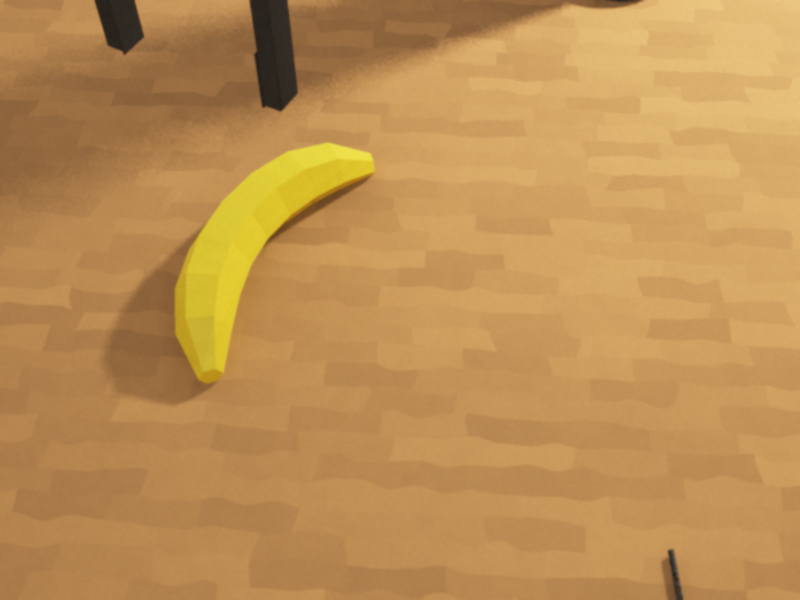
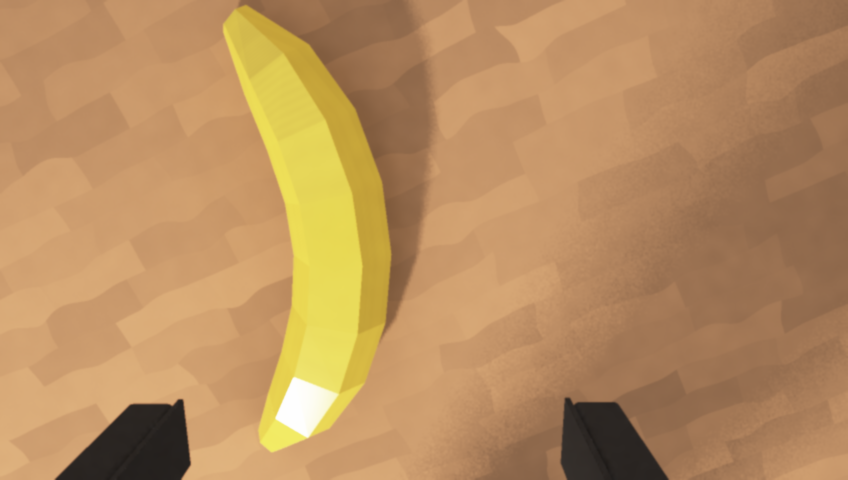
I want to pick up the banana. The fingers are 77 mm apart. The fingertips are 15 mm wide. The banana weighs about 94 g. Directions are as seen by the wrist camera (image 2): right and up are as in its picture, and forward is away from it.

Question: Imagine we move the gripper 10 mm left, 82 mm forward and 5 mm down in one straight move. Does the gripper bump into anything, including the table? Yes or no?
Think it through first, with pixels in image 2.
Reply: Path of the gripper's tip: (375, 431) to (368, 363)
Height above the table: 100 mm to 21 mm
Nothing is in the way.
Answer: No
